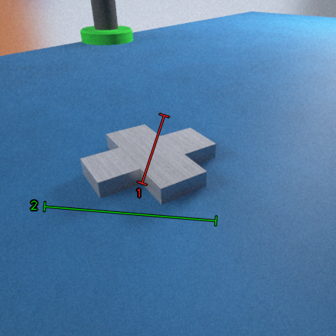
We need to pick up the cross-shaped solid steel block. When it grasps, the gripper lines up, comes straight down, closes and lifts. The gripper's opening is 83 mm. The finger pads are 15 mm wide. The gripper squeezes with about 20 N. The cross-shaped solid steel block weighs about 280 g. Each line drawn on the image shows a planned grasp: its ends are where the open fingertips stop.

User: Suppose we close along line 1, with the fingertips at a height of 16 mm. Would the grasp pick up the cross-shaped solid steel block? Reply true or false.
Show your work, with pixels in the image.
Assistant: Open fingertips: (142, 183) and (164, 115)
Way in: clear.
Between the pads: nothing. They close 6 mm short of it.
Answer: false
